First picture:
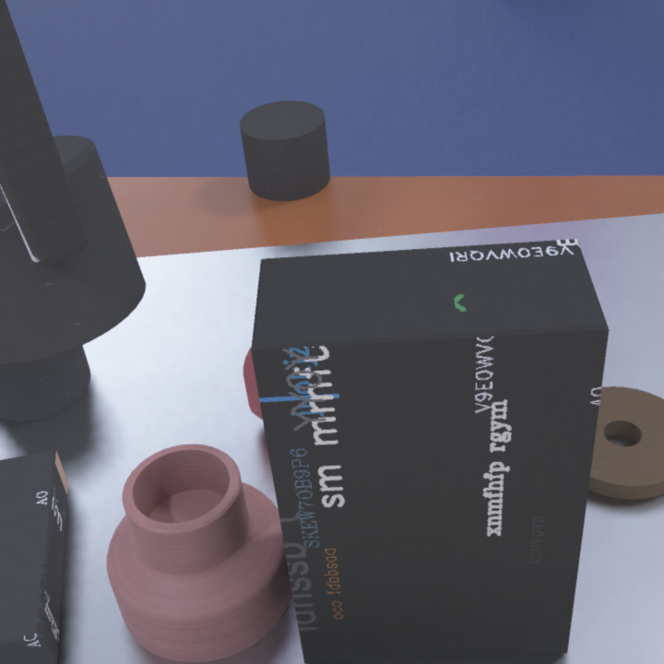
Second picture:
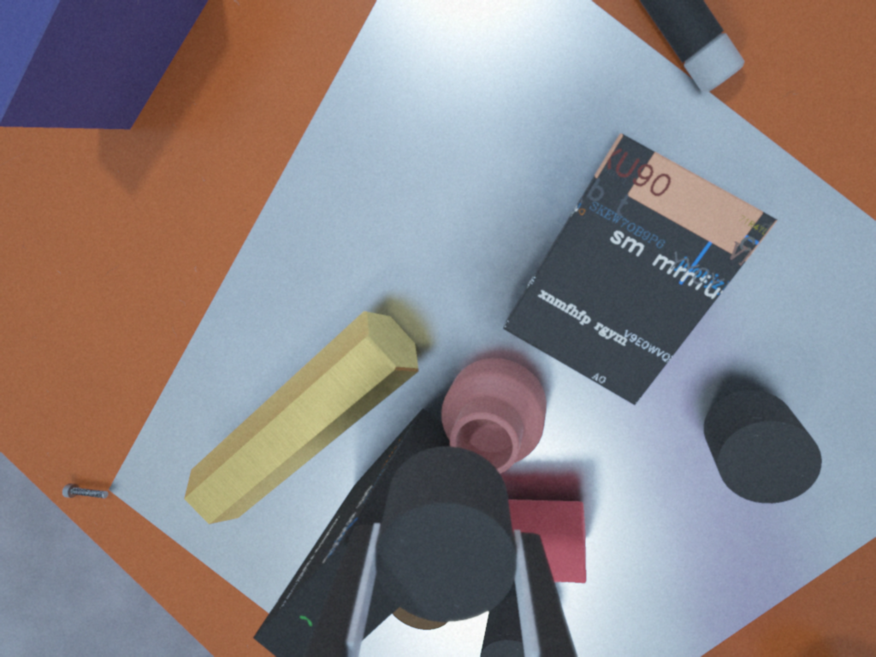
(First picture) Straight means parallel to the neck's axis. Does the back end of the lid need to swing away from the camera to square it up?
No
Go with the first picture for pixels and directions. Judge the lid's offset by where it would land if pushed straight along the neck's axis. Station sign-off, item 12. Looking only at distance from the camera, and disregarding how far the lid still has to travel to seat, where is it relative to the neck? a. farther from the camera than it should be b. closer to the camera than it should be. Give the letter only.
b
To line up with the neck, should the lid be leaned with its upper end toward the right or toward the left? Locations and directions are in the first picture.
Its upper end should be leaned toward the right.
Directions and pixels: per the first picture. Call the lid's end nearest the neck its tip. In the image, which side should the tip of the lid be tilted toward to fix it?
Left
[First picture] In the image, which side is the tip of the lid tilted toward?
Right
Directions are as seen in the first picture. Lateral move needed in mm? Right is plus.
14 mm
